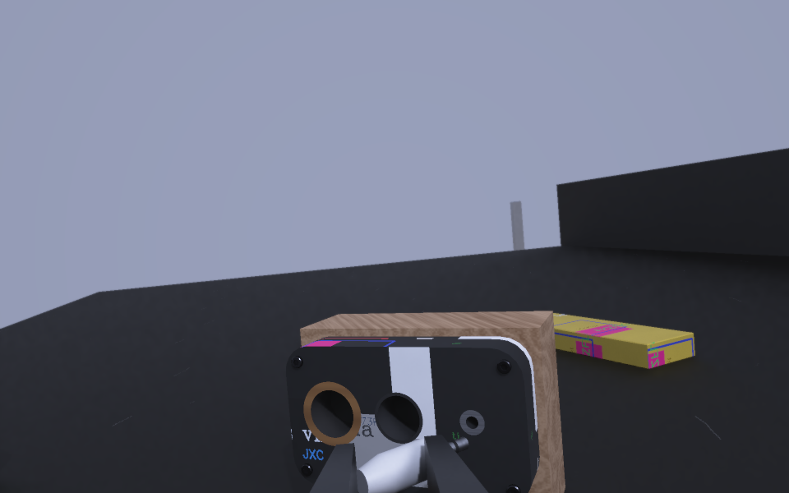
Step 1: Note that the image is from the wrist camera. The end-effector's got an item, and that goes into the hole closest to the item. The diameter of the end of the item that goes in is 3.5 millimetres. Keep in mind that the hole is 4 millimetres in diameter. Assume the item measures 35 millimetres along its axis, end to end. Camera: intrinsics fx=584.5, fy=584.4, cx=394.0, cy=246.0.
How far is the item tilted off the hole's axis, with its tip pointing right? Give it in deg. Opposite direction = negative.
32
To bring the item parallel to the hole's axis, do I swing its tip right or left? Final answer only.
Left
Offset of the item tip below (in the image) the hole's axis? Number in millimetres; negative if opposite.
-0.5
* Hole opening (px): (472, 422)
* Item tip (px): (466, 442)
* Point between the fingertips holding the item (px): (391, 466)
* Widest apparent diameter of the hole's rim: 13 px
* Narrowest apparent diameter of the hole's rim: 12 px
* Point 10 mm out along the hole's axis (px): (463, 434)
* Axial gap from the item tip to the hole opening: 16.3 mm
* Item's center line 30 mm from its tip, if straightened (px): (430, 491)
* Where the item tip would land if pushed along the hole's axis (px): (480, 422)
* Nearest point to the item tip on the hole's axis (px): (456, 442)
